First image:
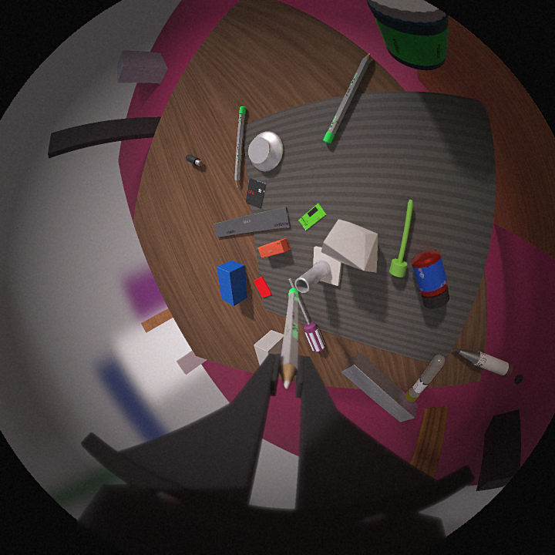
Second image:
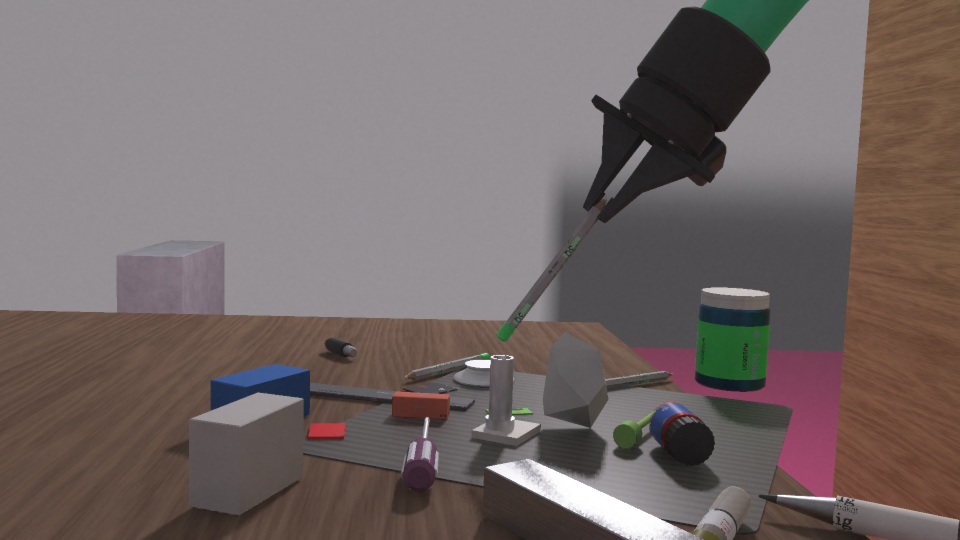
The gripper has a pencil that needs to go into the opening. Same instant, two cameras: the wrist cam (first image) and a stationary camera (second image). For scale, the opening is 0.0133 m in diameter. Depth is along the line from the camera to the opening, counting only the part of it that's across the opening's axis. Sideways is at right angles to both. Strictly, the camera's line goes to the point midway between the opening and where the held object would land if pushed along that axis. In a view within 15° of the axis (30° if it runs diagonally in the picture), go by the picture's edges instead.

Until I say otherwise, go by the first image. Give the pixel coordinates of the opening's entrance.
(301, 285)
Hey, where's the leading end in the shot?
(293, 292)
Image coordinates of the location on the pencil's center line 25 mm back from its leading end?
(293, 301)
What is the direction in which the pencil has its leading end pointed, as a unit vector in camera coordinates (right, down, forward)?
[0.12, -0.21, 0.97]
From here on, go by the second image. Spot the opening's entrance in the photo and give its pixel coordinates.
(502, 357)
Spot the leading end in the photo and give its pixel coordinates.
(500, 339)
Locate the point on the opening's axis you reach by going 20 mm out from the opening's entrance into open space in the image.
(503, 328)
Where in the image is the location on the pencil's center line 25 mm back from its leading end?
(522, 310)
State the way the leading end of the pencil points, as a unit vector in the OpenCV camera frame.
[-0.59, 0.80, 0.09]
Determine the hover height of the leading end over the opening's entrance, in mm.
13.0 mm
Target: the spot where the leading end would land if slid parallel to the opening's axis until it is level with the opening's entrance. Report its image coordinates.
(500, 357)
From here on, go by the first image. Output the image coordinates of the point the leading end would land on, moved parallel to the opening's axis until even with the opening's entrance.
(300, 286)
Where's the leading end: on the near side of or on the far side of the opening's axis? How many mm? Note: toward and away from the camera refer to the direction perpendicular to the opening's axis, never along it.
Far side, 1.6 mm
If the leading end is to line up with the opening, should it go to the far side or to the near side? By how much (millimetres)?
Near side, 1.6 mm
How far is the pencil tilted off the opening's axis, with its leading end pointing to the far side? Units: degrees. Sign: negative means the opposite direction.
32
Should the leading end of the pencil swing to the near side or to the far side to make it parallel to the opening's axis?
Near side
